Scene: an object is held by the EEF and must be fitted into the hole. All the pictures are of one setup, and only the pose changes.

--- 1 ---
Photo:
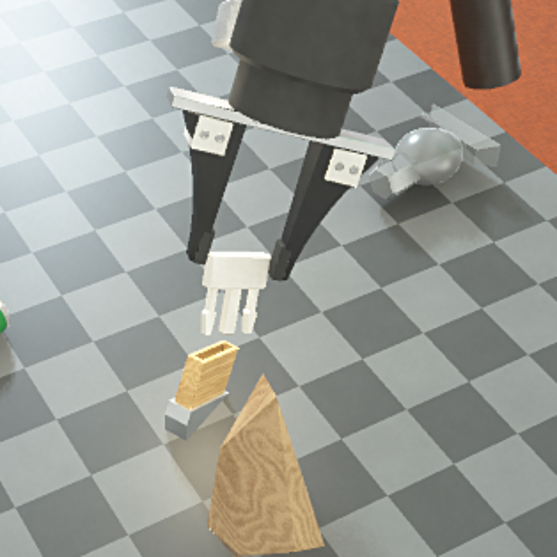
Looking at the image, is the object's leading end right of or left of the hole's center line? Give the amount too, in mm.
Right, 3.2 mm
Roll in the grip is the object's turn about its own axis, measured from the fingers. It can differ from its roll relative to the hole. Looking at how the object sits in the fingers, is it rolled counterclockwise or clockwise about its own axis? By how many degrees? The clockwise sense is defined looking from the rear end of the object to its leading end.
Counterclockwise, 22 degrees
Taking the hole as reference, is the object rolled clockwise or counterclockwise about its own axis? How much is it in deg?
Clockwise, 28 degrees
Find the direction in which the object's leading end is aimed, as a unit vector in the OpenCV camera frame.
[-0.16, 0.97, 0.21]

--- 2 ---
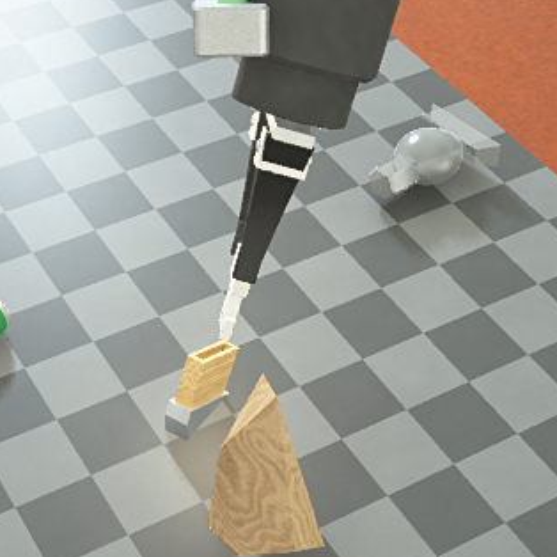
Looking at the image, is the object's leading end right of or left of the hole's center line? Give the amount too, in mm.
Right, 1.7 mm
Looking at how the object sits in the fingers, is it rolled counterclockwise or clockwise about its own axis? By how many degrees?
0 degrees
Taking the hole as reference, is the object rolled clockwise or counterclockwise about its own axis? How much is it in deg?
Counterclockwise, 29 degrees
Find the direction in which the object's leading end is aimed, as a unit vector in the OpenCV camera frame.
[-0.27, 0.92, 0.28]

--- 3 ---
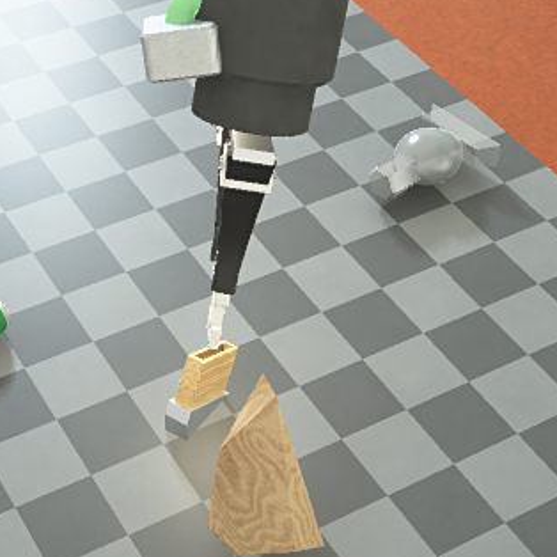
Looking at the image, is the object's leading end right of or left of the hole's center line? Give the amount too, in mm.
Left, 3.0 mm
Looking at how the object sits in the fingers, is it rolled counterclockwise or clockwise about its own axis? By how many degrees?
0 degrees
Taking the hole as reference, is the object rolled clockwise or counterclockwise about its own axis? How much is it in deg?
Counterclockwise, 31 degrees
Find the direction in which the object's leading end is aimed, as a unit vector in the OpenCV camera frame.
[-0.16, 0.93, 0.33]

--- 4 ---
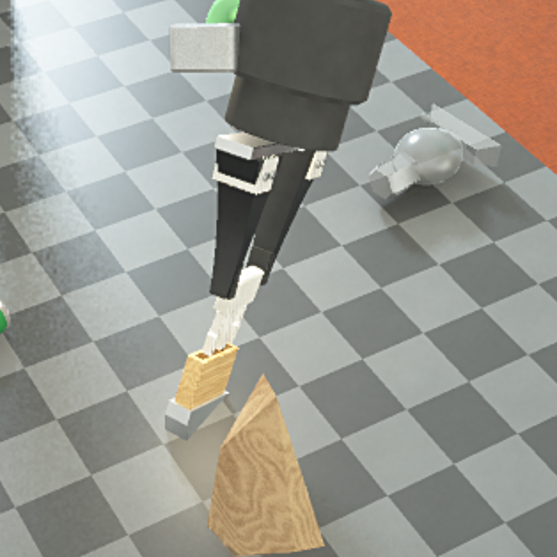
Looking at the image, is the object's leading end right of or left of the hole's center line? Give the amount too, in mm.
Right, 1.2 mm
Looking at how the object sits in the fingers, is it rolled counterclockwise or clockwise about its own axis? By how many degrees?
0 degrees
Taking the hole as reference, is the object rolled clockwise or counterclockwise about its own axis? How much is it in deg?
Counterclockwise, 4 degrees
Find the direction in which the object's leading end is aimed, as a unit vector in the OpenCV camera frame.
[-0.32, 0.89, 0.33]

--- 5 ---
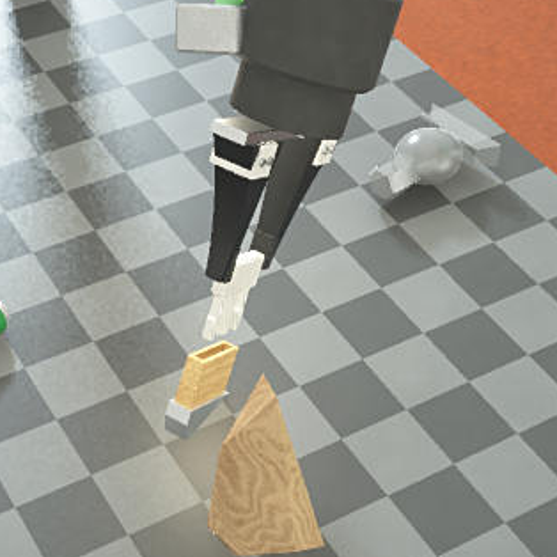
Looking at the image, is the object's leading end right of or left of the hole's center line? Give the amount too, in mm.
0.0 mm
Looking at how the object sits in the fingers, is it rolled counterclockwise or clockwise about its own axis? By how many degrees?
0 degrees
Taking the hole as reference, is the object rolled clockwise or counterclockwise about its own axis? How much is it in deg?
0 degrees
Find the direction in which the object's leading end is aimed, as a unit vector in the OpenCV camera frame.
[-0.28, 0.91, 0.31]

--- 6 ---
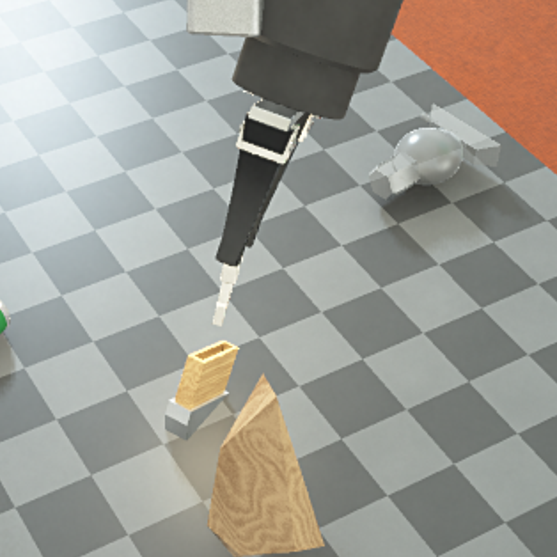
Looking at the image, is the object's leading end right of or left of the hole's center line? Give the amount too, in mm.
Left, 2.7 mm
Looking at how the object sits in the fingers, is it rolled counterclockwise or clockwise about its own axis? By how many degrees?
Counterclockwise, 5 degrees
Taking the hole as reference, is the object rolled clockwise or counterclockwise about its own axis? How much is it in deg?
Counterclockwise, 24 degrees
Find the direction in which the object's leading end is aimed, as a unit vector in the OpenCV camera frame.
[-0.21, 0.90, 0.38]

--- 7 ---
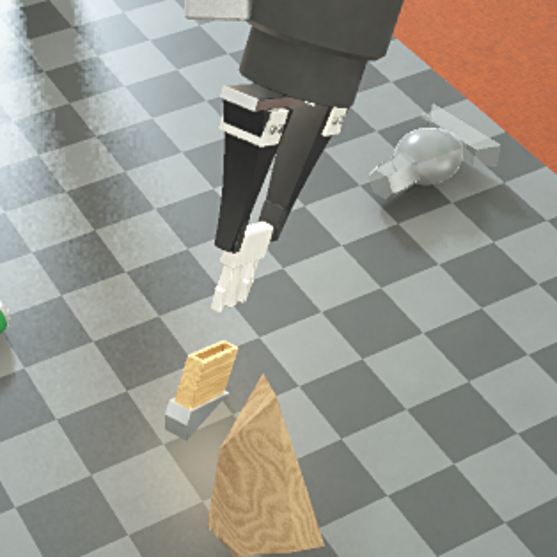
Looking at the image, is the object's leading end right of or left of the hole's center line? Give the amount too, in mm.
0.0 mm
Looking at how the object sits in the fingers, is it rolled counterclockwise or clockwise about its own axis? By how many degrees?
0 degrees
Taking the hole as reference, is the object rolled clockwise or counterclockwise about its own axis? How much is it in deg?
0 degrees
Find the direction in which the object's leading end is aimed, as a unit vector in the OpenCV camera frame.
[-0.28, 0.91, 0.31]
